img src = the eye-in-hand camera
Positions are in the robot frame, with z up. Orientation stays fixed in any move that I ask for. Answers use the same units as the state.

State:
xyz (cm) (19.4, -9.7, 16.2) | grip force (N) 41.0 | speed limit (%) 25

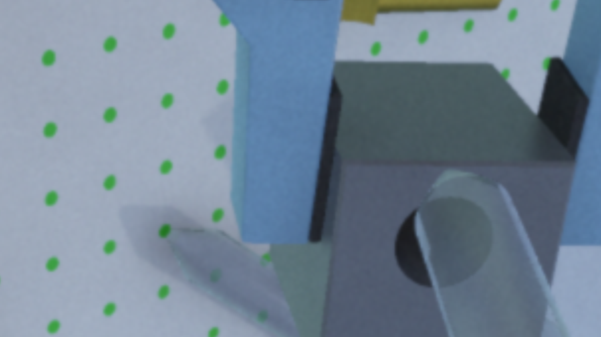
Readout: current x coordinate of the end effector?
19.4
